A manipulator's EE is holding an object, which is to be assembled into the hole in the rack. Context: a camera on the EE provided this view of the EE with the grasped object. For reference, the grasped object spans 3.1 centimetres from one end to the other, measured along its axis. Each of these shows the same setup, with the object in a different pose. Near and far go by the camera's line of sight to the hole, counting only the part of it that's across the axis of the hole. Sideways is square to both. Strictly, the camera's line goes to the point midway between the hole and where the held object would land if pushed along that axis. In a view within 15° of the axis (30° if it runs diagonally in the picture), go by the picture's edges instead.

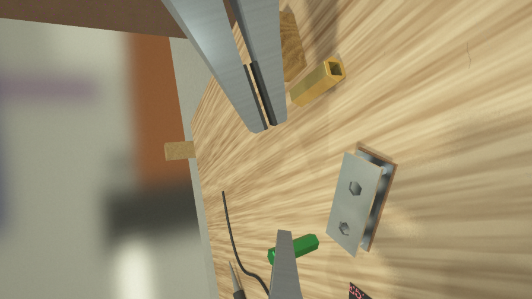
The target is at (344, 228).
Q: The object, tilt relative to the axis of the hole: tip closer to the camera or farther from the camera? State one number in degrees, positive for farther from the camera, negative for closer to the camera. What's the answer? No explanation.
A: 0
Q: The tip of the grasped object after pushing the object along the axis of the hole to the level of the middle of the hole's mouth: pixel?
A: (344, 228)

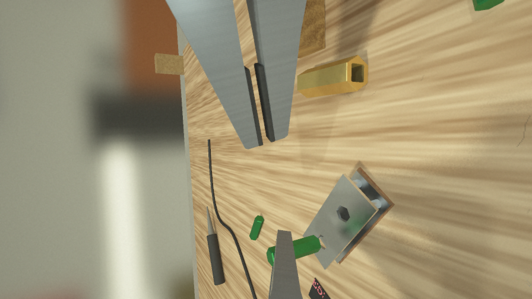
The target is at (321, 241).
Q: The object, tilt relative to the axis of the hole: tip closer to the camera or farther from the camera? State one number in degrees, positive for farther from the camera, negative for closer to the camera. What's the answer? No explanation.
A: -5
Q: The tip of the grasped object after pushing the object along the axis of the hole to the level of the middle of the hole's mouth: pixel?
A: (331, 236)

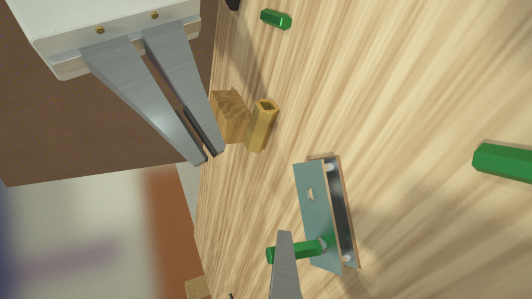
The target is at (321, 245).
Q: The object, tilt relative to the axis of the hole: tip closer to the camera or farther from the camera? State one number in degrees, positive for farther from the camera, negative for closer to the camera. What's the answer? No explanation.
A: -9
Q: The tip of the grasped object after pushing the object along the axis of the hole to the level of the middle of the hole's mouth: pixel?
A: (319, 246)

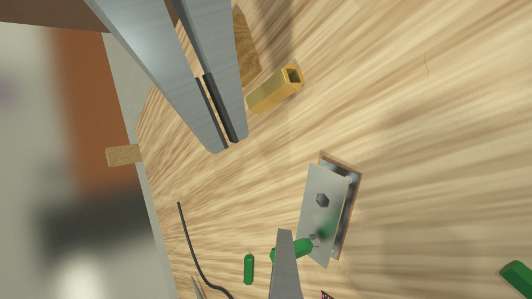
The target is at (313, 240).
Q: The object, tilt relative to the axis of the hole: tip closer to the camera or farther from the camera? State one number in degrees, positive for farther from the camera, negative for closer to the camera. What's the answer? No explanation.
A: 14
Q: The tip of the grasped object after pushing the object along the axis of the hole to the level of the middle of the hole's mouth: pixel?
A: (313, 240)

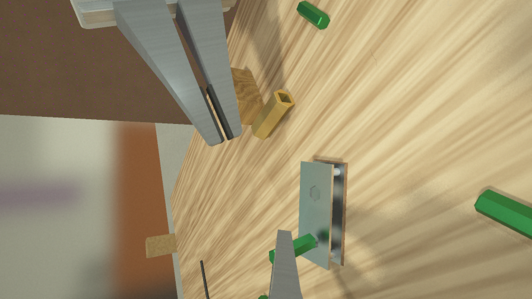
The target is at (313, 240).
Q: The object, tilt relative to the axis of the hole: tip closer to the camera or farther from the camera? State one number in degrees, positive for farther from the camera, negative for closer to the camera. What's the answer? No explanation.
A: 3
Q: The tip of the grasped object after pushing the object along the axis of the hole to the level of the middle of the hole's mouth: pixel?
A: (316, 238)

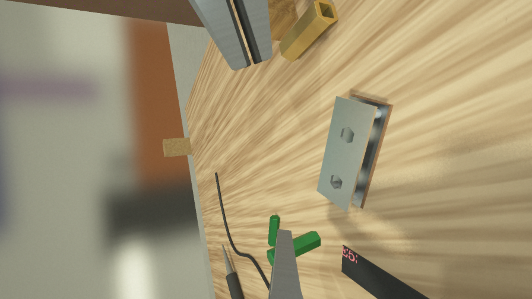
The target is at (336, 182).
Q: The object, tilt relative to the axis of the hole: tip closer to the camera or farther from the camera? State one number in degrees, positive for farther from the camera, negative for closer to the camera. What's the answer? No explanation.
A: -11
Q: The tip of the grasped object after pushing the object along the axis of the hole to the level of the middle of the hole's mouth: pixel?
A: (336, 229)

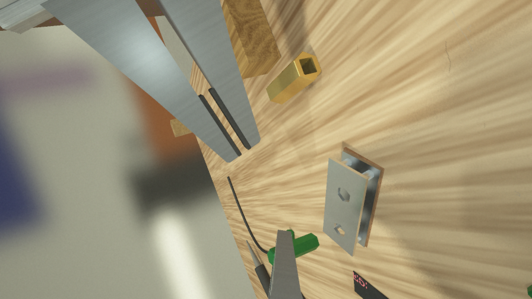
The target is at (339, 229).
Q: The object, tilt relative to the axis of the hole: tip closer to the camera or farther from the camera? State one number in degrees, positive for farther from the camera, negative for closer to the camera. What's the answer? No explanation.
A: 10
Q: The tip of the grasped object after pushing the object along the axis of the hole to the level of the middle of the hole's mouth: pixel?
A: (340, 223)
